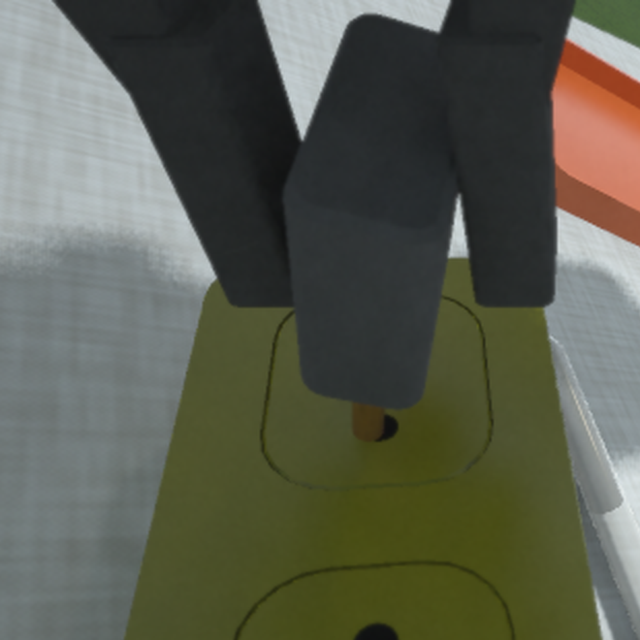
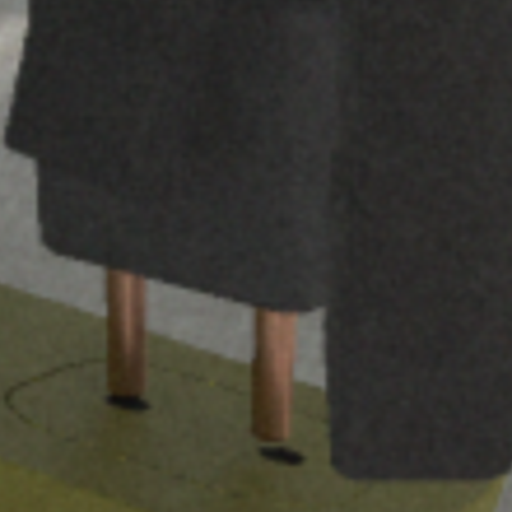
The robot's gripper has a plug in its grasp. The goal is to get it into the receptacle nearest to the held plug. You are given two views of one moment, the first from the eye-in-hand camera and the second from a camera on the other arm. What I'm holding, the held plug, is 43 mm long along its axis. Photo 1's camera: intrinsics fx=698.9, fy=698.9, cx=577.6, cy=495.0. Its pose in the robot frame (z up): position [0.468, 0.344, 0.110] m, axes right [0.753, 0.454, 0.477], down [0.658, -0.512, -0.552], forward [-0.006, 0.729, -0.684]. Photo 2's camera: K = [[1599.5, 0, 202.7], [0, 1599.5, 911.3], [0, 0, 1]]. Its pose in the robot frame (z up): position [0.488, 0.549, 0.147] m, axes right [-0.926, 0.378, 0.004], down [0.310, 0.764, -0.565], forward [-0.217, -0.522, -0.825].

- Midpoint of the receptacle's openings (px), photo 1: [380, 379]
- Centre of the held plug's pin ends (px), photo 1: [379, 379]
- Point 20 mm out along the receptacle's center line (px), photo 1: [360, 269]
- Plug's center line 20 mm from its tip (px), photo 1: [384, 280]
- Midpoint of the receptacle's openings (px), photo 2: [203, 428]
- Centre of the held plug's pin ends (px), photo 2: [197, 414]
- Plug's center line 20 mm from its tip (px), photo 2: [199, 223]
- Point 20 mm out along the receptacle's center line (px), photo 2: [239, 238]
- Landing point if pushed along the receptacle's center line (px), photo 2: [195, 425]
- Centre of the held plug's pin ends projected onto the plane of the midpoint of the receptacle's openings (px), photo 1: [380, 384]

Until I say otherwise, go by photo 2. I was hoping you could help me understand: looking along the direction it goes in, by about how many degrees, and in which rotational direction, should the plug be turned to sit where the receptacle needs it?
9° counterclockwise

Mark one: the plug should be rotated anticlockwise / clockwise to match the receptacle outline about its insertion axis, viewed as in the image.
anticlockwise

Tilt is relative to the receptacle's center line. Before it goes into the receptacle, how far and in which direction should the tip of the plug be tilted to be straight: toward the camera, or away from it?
6° toward the camera

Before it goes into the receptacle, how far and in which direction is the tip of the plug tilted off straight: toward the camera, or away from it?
6° away from the camera

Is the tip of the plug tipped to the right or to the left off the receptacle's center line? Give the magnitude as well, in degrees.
Right, 9 degrees

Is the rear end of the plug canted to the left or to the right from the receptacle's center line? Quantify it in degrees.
Left, 9 degrees

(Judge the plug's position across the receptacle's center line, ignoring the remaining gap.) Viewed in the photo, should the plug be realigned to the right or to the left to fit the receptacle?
Right

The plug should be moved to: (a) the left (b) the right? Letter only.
b
